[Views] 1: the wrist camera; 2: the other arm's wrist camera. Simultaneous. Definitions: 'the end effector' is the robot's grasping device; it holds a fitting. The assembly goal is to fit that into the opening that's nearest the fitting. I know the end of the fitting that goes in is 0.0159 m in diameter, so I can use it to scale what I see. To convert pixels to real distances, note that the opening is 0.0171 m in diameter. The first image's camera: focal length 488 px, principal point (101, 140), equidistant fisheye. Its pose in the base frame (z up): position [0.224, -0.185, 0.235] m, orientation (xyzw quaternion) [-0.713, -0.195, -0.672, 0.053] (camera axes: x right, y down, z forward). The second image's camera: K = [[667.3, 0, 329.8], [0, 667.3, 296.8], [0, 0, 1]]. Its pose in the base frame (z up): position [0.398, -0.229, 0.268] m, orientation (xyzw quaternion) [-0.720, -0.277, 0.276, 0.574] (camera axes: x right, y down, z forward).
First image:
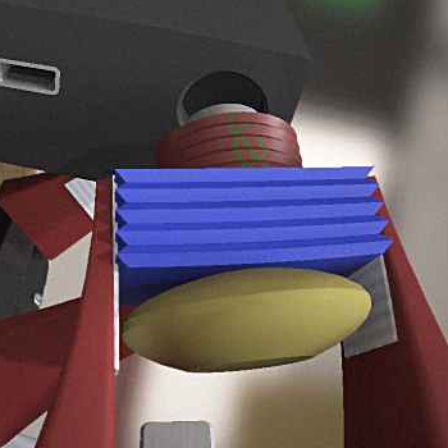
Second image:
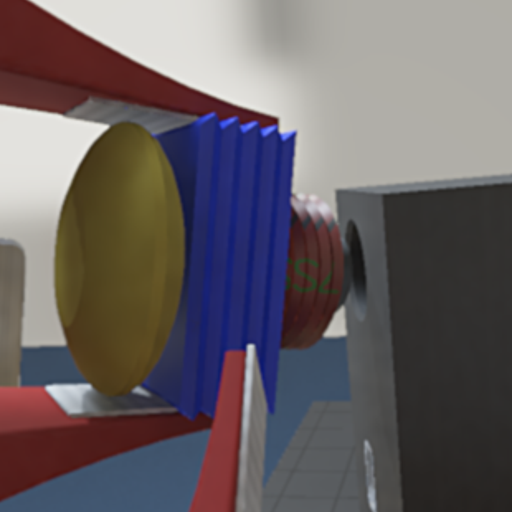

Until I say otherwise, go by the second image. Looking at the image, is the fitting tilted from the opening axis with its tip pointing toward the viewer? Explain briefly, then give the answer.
If it were straight, the fitting would be seen about 81° from end-on
It's seen about 57° from end-on
Its tail end leans 81 - 57 = 24° toward the viewer, so its tip points away from the viewer
=> No
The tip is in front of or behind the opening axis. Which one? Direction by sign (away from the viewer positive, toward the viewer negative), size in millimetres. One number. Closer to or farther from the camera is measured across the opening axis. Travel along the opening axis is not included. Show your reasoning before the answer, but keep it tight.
The second image: tip at (328, 274), opening at (355, 270)
The first image: tip at (222, 126), opening at (222, 112)
Let g be the gap along the axis, d the offset away from the second image's camera, and s the offset downward in the second image
s ≈ 0.2 mm
In the second image it looks 4.9 mm out along the axis: 0.98 g + 0.19 d = 4.9
In the first image it looks 2.6 mm out along the axis: 0.51 g - 0.85 d - 0.11 s = 2.6
Solving: g = 5.0 mm, d = -0.1 mm
=> -0.1
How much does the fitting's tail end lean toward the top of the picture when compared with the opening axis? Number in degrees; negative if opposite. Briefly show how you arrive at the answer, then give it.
Tip at (328, 274)
30 mm back along its center line: (168, 263)
If it were straight, that would be at (160, 291)
The difference has a component of 26.0 px toward the top of the picture
At about 6.02 px/mm, that's 26.0 / 6.02 = 4.3 mm
Its tail end leans asin(4.3 / 30) = 8° that way, so its tip points toward the bottom of the picture
=> 8
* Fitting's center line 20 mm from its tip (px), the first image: (236, 222)
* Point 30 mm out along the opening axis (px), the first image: (226, 212)
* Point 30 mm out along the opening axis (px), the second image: (189, 287)
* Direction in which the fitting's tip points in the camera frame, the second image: [0.84, 0.04, 0.55]
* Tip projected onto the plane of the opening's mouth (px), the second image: (355, 271)
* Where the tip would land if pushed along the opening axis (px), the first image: (221, 113)
